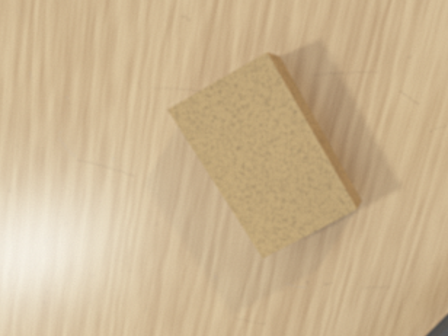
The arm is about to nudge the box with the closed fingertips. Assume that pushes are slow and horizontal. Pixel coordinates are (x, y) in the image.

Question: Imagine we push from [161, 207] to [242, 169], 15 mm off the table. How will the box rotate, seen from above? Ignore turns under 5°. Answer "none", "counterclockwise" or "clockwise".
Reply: none

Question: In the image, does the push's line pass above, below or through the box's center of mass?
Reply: Through it

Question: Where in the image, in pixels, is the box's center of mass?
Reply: [271, 158]

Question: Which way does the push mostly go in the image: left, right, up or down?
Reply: right
